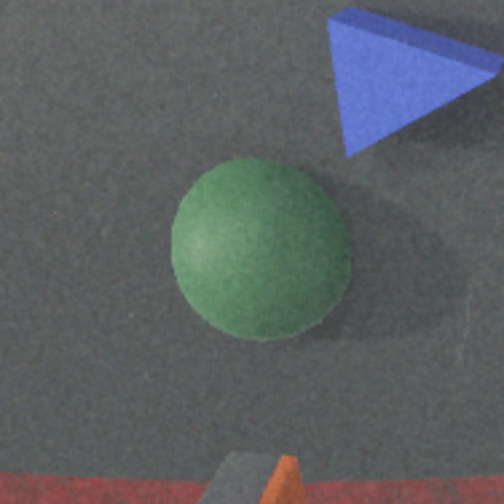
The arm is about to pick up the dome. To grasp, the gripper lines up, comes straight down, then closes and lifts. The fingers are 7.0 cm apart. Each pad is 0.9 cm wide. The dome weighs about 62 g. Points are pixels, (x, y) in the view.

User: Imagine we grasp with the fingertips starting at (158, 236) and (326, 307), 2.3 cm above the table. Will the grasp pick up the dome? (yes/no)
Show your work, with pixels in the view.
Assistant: Way in: clear.
The fingers overlap it by 1.4 cm from their tips.
They meet a corner or a slope.
That's too steep for friction to hold.
Answer: no
